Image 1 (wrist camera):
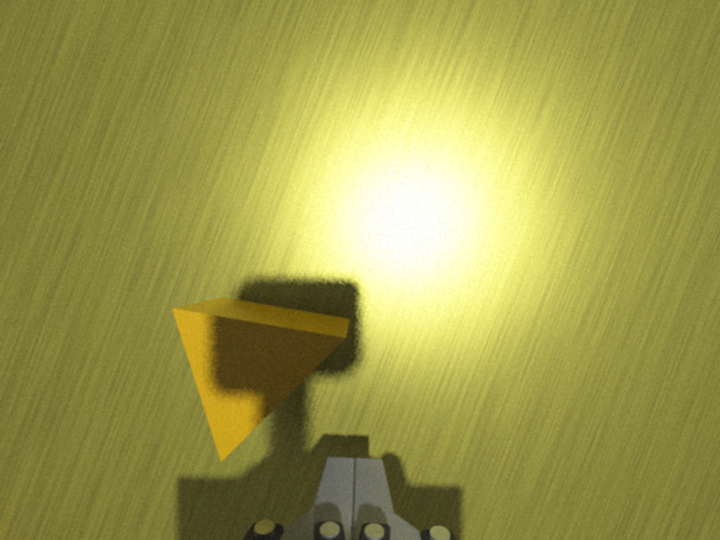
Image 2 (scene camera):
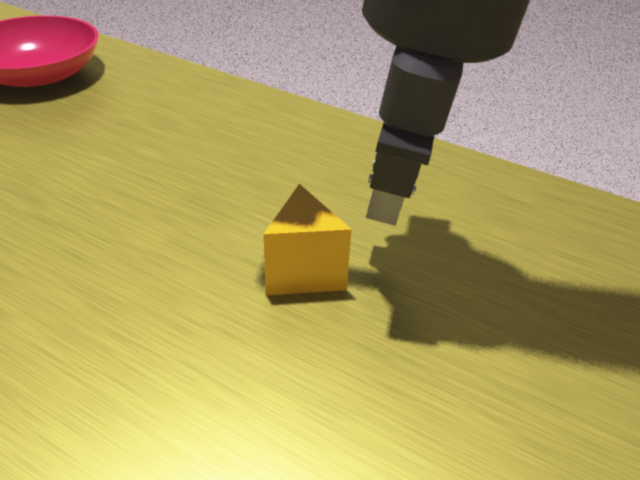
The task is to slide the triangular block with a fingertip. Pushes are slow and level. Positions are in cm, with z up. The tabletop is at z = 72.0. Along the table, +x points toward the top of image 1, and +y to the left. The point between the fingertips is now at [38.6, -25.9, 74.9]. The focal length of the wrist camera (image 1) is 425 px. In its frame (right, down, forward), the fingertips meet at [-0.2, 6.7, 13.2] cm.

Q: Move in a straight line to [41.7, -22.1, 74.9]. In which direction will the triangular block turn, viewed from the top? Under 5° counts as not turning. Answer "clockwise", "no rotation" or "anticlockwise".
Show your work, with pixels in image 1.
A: The push goes from [353, 483] to [230, 382].
In image 1, it goes mostly left.
The center of mass is at [263, 353]. Projected to the push's height, it's at [258, 358].
The push's line passes below the center of mass.
Pushing left, below the center of mass, turns it clockwise.
Answer: clockwise
